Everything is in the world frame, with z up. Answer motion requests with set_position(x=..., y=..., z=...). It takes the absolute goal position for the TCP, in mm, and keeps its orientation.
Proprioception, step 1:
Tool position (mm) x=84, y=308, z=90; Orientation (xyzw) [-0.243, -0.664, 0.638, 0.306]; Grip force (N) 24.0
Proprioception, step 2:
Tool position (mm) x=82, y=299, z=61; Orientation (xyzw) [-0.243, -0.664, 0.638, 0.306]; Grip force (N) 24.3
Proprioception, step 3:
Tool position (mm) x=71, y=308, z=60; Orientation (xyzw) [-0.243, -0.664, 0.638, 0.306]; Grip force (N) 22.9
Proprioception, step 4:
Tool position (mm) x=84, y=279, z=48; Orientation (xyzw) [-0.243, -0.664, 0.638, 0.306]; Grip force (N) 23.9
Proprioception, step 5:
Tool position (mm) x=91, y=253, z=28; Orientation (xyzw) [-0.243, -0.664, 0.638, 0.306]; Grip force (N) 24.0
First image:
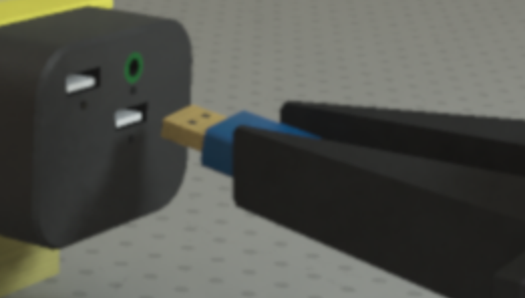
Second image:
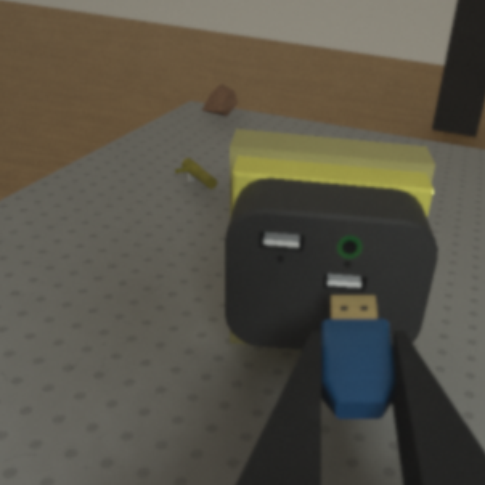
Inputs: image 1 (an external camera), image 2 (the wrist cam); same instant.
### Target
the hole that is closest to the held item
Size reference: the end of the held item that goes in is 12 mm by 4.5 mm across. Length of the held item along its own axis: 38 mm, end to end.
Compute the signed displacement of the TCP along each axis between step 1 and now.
x=7, y=-55, z=-62

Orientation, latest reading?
[-0.243, -0.664, 0.638, 0.306]
